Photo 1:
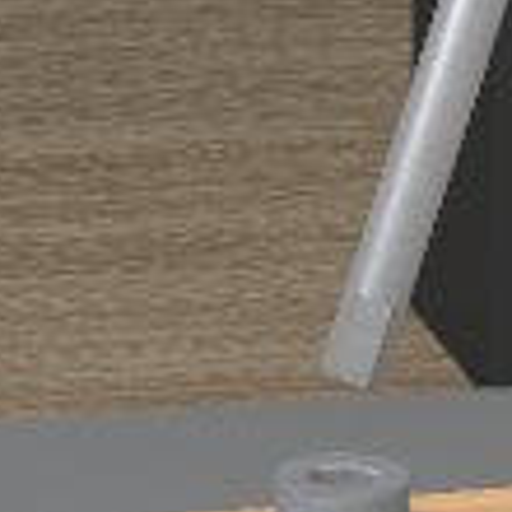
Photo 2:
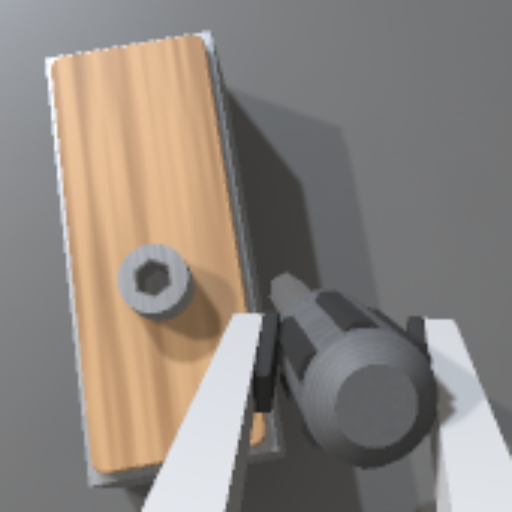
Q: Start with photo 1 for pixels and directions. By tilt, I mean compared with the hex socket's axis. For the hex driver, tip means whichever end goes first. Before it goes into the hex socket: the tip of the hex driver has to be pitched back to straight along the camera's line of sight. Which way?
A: Away from the lens
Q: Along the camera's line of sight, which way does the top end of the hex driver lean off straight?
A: Away from the camera
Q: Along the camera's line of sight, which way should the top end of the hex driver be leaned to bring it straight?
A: Toward the camera
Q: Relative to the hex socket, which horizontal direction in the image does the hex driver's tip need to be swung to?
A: Right
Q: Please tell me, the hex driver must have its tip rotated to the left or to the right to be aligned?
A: To the right.
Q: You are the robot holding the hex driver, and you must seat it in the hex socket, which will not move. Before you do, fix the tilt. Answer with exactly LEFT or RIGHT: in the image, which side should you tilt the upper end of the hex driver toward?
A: LEFT
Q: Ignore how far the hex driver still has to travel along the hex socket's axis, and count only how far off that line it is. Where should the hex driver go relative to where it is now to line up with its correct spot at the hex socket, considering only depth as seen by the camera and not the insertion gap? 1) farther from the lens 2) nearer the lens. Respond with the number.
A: 2
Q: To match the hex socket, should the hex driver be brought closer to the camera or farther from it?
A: Closer
